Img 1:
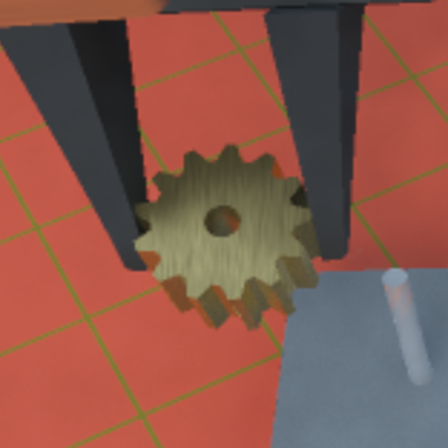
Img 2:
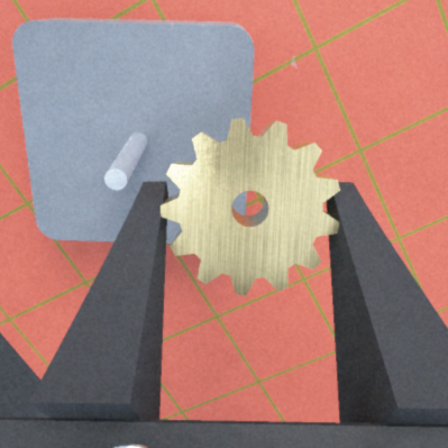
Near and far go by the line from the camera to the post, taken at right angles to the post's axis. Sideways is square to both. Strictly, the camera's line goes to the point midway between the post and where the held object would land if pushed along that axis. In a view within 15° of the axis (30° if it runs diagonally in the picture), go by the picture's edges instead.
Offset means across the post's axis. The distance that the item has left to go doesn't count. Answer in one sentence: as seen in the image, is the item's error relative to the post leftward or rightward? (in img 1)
Its error is leftward.
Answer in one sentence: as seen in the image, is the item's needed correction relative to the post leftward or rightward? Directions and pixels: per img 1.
Its needed correction is rightward.
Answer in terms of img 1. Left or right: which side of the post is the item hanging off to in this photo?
left
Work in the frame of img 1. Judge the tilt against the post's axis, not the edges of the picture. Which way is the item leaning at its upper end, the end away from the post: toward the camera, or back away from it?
Toward the camera
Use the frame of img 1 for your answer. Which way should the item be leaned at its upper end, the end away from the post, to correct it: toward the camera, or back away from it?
Back away from it
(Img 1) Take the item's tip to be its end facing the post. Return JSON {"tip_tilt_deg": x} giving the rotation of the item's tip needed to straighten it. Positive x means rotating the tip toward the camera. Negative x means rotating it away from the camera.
{"tip_tilt_deg": 15}
